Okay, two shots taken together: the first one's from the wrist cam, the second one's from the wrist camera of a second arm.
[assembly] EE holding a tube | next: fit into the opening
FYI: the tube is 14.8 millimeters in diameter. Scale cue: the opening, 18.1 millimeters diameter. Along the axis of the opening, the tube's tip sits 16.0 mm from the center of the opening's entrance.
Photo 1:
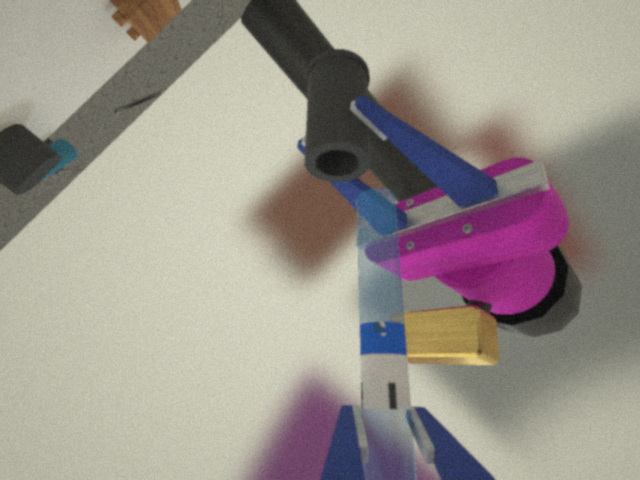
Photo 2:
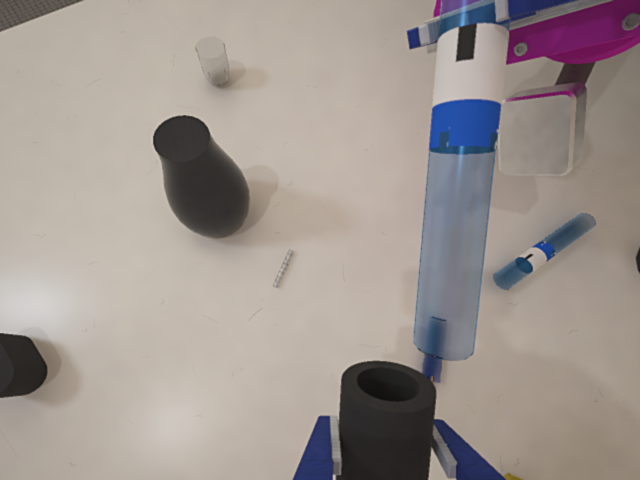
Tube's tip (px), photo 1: (375, 197)
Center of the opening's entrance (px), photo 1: (337, 163)
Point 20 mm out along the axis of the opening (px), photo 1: (337, 206)
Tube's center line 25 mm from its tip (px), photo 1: (378, 256)
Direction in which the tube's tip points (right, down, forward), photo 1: [0.02, -0.91, 0.40]
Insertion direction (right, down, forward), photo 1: [0.02, -0.91, 0.40]
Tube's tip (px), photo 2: (442, 348)
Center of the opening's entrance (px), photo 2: (387, 383)
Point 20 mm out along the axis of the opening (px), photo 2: (392, 317)
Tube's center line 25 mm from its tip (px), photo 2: (451, 251)
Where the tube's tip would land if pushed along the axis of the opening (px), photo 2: (436, 406)
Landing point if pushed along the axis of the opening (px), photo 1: (373, 163)

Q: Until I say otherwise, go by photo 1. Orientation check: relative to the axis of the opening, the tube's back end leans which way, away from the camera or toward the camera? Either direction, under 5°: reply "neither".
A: neither

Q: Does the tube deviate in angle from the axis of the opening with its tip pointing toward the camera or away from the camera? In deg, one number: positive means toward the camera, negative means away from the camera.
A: 0

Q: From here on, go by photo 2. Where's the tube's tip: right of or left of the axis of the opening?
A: Right

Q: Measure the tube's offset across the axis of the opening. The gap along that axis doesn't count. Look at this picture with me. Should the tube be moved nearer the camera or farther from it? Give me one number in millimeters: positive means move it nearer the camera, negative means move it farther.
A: -7 mm

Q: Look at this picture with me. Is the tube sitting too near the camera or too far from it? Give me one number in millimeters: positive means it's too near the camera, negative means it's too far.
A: +7 mm
